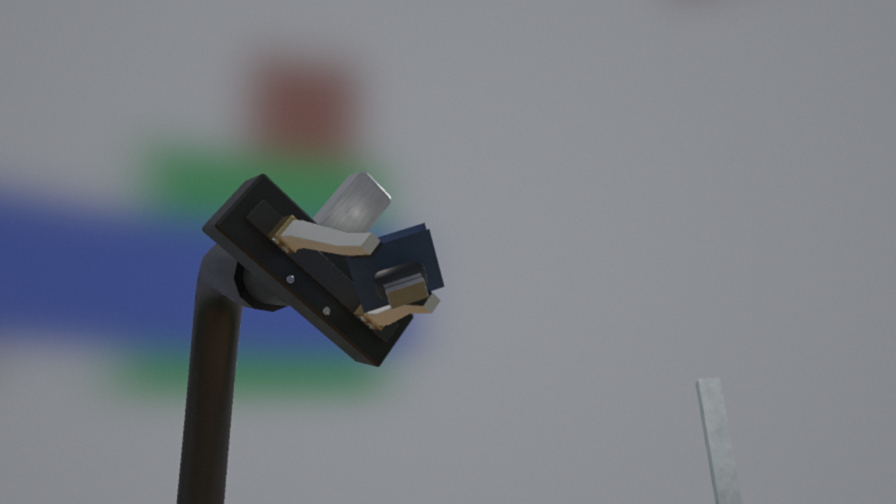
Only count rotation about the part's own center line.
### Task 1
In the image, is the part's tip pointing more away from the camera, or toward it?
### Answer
Toward
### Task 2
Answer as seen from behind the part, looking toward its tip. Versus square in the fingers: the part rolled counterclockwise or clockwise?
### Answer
Counterclockwise
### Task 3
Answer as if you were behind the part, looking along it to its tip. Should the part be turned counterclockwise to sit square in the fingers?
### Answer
No
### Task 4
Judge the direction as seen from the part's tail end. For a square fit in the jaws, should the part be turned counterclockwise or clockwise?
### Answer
Clockwise
